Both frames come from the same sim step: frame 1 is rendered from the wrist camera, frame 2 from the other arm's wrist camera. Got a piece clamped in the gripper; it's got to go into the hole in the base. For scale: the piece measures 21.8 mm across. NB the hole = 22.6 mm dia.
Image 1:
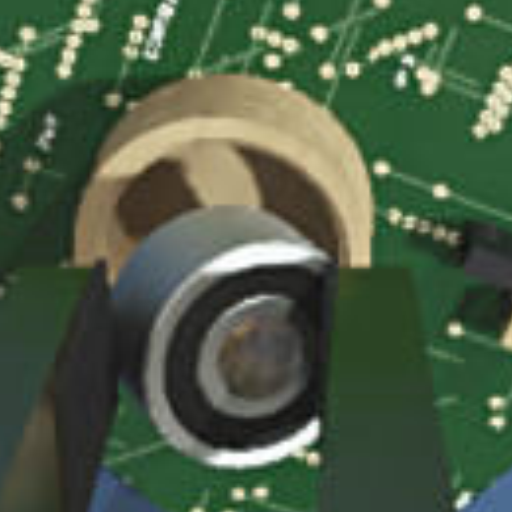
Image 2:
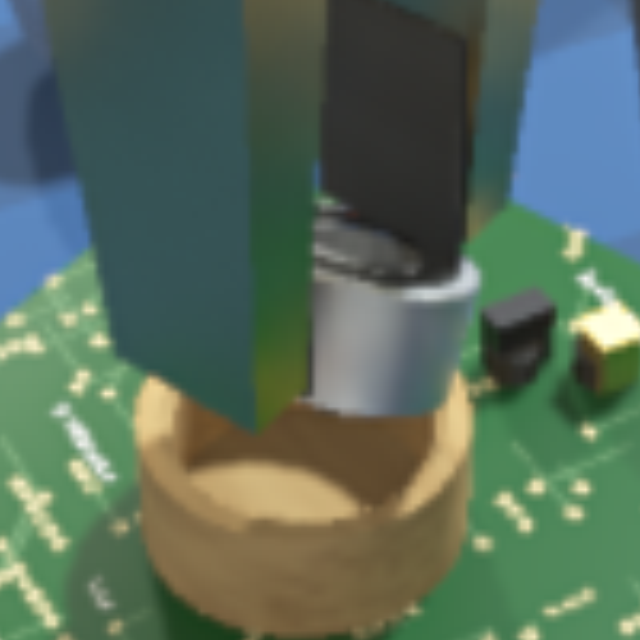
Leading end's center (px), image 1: (214, 315)
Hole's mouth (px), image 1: (222, 256)
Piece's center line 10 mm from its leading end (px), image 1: (257, 356)
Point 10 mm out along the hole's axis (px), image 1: (212, 304)
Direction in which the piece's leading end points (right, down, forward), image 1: [-0.47, -0.39, 0.79]
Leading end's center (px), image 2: (323, 362)
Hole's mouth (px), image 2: (303, 415)
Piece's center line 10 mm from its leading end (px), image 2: (353, 250)
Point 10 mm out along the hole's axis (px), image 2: (302, 329)
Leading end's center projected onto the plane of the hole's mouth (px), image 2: (324, 428)
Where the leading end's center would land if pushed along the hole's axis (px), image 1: (222, 277)

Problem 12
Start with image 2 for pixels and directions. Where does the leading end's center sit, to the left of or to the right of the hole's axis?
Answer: Right

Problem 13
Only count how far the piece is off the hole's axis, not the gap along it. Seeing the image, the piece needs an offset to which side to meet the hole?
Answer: The left

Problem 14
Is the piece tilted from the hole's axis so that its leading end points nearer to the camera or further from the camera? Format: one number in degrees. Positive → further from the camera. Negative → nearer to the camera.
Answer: -24

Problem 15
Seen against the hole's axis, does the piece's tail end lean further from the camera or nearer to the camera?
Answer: Further

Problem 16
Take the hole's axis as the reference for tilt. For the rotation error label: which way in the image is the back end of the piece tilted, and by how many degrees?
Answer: Right, 15°

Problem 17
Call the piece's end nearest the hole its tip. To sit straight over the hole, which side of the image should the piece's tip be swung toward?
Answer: Right

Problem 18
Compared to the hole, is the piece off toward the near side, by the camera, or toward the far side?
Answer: Toward the near side, 2 mm.

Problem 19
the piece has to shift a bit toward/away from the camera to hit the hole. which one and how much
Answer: away, 2 mm
